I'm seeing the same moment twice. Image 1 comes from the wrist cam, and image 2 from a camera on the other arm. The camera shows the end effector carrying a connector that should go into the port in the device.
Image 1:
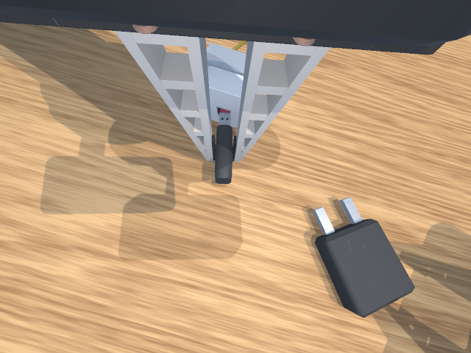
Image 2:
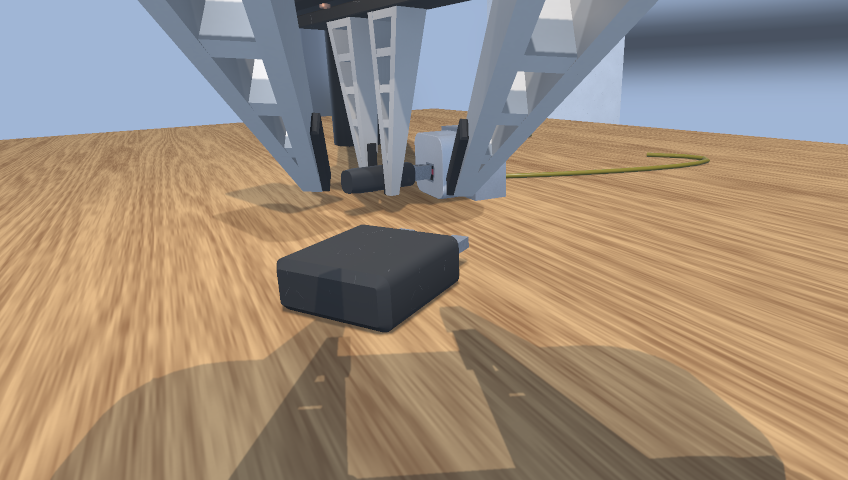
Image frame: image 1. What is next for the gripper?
Swing the connector's back end 16 degrees to the left and 6 degrees further from the camera, pivoting on its tip. Move the connector 1.7 mm to the left and 1.5 mm further from the camera. Then guide it straight in.
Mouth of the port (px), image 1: (223, 113)
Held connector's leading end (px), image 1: (224, 116)
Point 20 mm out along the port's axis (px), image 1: (214, 135)
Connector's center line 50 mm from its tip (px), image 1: (223, 181)
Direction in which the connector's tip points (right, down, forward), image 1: [0.00, -0.93, 0.37]
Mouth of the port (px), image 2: (430, 172)
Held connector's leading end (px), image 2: (426, 171)
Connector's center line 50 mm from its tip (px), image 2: (346, 182)
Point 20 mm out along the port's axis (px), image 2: (395, 176)
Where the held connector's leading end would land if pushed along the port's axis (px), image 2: (431, 170)
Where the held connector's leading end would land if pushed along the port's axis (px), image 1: (226, 113)
